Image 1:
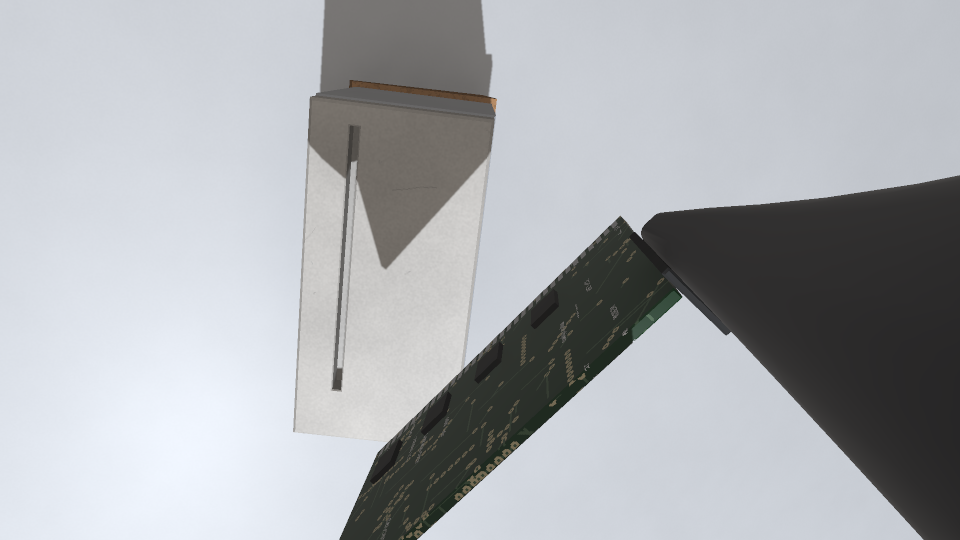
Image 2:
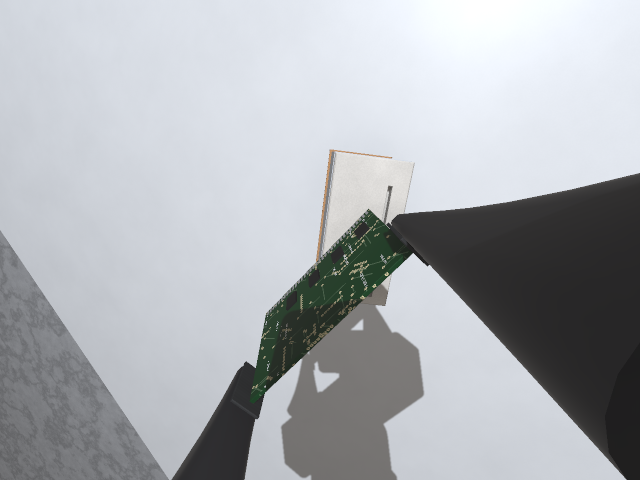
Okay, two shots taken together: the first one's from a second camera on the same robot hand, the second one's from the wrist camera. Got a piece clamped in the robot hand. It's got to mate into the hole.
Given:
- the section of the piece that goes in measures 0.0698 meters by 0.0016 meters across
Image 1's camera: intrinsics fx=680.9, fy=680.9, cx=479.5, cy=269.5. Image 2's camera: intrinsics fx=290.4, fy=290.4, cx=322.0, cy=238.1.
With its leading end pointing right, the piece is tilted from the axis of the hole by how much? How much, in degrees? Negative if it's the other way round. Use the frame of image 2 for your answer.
-4

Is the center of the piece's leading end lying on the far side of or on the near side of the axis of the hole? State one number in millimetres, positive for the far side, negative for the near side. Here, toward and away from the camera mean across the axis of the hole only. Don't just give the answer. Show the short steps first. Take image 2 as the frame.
Image 2: leading end at (316, 264), hole at (379, 244)
Image 1: leading end at (494, 343), hole at (344, 265)
Let g be the gap along the axis, d the offset away from image 2's camera, and s the offset to the right in image 2
s ≈ -34.7 mm
In image 2 it looks -7.0 mm out along the axis: 0.35 g + 0.9 d + 0.26 s = -7.0
In image 1 it looks -3.2 mm out along the axis: 0.33 g - 0.59 d + 0.74 s = -3.2
Solving: g = 42.5 mm, d = -14.3 mm
=> -14.3

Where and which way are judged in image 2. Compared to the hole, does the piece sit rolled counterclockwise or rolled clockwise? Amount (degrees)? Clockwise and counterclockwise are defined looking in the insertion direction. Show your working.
Across its leading end, its midline runs from (269, 312) to (367, 211)
Matched to the hole, that would run from (308, 325) to (325, 192)
So it's rolled about 36° clockwise
=> Clockwise, 36°

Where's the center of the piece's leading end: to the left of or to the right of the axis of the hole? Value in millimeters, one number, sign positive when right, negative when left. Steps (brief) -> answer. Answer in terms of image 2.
Leading end at (316, 264), hole at (379, 244)
Gap along the axis ≈ 42.1 mm
Pushed straight in, it lands at (317, 238)
Its miss has a component of 57.7 px left
Scale that way ≈ 1.66 px/mm
Offset = 57.7 / 1.66 = 34.8 mm
=> -34.8

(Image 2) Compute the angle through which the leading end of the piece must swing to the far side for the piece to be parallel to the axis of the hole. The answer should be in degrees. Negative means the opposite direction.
4

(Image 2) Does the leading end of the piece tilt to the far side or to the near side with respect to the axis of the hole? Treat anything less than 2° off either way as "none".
Near side
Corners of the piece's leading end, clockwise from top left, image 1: (382, 447), (614, 220), (620, 226), (387, 452)
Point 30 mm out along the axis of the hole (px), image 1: (318, 304)
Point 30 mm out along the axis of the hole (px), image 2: (390, 262)
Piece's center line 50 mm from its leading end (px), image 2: (325, 331)
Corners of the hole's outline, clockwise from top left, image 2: (388, 187), (392, 187), (371, 296), (368, 295)
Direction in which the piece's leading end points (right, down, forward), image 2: [-0.08, -0.32, 0.94]
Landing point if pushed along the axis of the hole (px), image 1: (490, 280)

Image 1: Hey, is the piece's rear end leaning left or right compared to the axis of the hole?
Left

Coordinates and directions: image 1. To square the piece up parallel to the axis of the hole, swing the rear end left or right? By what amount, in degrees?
Right, 5°
